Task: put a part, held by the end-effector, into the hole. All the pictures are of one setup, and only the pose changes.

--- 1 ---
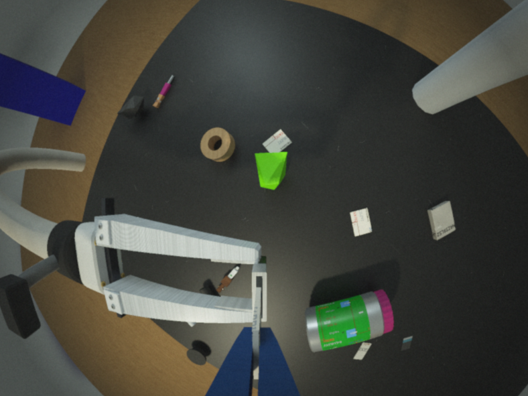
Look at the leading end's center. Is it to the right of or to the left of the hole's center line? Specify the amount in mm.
0.0 mm
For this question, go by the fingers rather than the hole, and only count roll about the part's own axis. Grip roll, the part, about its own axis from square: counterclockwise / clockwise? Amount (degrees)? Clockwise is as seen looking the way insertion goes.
0 degrees
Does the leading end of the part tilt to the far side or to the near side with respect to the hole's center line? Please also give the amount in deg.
0 degrees
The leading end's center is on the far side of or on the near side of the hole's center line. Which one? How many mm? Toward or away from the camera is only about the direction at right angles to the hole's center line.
0.0 mm
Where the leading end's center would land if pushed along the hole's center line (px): (259, 298)
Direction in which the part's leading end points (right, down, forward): [0.00, 0.00, 1.00]
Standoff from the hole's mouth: 12.0 mm

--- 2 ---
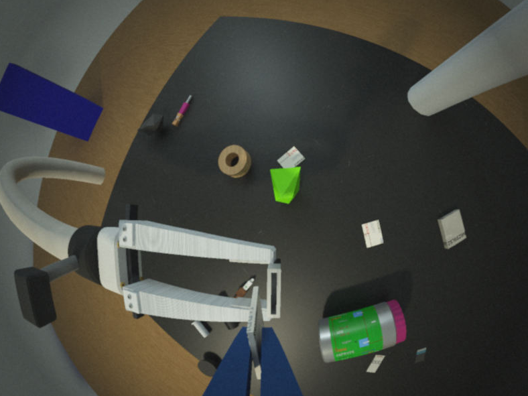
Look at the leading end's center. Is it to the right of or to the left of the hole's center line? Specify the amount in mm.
Left, 5.8 mm
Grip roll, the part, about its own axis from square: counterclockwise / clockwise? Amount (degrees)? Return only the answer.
Counterclockwise, 7 degrees
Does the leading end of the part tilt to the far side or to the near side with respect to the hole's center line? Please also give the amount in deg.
Near side, 7 degrees
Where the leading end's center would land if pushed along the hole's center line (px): (263, 294)
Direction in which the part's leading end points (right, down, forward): [0.02, -0.03, 1.00]
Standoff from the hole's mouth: 19.9 mm

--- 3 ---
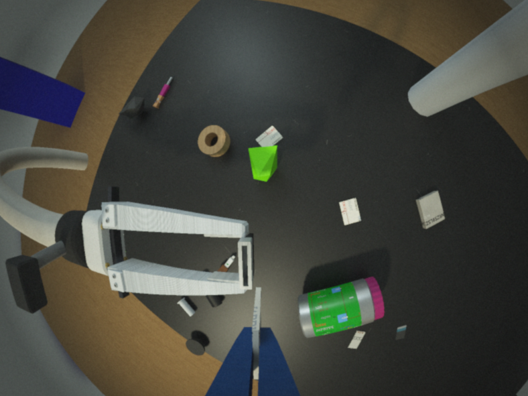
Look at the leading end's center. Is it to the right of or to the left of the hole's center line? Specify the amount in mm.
Right, 10.2 mm
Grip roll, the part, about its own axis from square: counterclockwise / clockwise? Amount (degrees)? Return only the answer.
0 degrees
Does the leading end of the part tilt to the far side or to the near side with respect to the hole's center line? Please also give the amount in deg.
0 degrees
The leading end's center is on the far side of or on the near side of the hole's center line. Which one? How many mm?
Far side, 10.1 mm
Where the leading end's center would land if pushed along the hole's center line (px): (260, 285)
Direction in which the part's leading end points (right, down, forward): [0.00, 0.00, 1.00]
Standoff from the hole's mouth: 29.5 mm
